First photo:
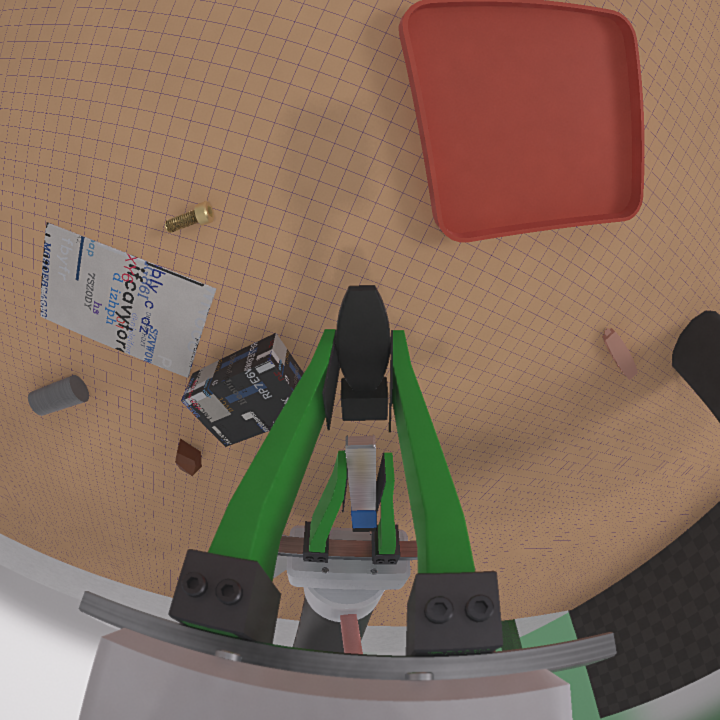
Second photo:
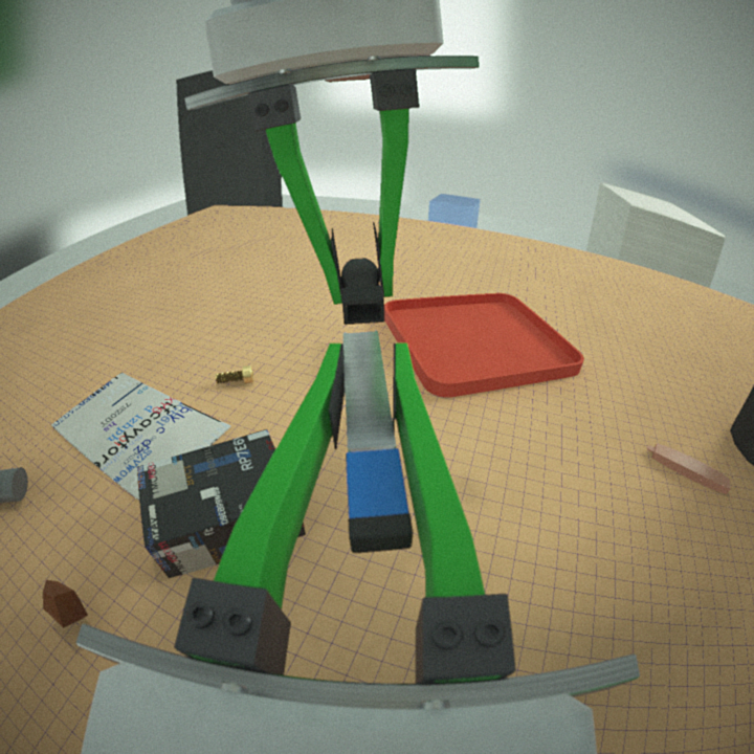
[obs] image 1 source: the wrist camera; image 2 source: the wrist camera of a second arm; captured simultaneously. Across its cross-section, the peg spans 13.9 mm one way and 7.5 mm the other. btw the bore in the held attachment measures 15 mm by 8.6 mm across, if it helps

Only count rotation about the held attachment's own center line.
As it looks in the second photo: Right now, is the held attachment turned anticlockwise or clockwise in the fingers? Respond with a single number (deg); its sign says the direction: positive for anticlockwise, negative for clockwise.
-5
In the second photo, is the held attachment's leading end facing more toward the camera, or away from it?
toward
